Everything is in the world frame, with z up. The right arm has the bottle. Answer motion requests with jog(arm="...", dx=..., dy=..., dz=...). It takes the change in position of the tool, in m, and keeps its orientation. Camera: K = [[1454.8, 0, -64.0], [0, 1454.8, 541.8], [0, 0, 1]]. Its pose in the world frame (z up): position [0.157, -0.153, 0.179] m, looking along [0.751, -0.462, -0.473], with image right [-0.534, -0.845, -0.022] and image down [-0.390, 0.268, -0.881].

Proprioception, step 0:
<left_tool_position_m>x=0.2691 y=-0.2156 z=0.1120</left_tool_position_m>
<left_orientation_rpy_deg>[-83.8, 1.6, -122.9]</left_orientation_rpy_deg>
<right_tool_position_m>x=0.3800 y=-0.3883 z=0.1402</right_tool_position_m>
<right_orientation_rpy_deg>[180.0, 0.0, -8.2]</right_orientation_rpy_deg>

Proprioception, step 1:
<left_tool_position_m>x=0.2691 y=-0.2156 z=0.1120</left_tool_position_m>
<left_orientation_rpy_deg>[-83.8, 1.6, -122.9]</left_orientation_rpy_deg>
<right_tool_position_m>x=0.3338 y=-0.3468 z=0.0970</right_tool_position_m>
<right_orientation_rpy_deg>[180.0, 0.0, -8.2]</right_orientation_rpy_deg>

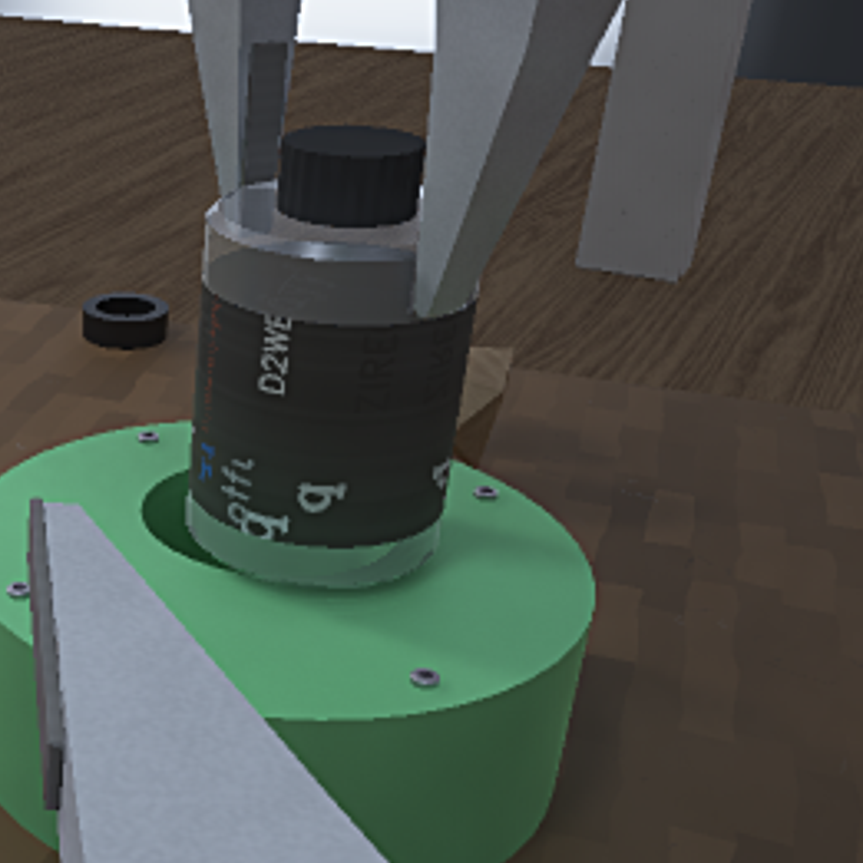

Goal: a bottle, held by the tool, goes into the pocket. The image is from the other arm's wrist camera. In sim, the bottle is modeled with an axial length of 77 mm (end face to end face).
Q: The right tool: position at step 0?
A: x=0.3800 y=-0.3883 z=0.1402
